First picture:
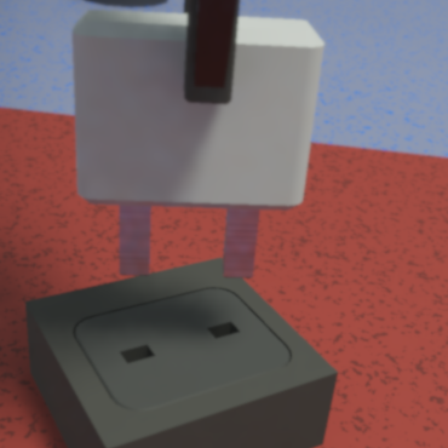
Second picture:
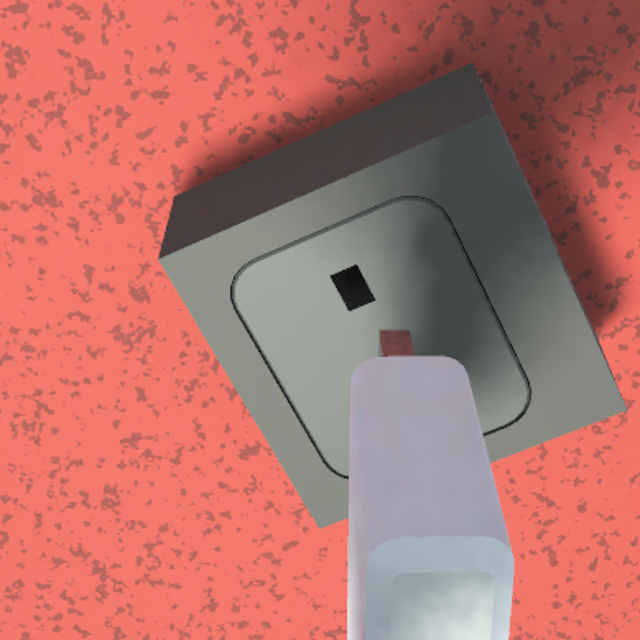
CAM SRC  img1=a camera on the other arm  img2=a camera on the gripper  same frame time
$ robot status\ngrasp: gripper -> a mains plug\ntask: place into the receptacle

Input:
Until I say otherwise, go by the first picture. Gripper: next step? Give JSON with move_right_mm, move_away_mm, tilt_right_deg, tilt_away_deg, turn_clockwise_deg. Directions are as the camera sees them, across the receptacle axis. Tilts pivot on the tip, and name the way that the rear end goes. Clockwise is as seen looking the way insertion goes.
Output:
{"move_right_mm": 0.0, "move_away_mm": -0.1, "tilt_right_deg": 1, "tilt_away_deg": -1, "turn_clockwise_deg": -26}
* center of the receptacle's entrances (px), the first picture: (181, 341)
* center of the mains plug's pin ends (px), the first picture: (186, 273)
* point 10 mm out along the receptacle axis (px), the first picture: (184, 305)
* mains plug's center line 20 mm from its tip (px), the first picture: (190, 188)
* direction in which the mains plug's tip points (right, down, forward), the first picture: [-0.06, 0.86, 0.50]
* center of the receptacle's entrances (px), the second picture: (383, 346)
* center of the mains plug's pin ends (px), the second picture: (391, 418)
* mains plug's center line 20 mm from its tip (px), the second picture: (404, 514)
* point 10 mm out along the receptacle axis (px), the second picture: (387, 383)
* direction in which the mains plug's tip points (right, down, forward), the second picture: [-0.02, -0.39, 0.92]
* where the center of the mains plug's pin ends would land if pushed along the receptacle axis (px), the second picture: (384, 346)
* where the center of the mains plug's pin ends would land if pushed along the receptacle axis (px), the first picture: (181, 341)
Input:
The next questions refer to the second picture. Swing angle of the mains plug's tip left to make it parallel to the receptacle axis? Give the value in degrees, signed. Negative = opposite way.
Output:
-1.2
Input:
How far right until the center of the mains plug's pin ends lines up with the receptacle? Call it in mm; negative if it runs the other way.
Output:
0
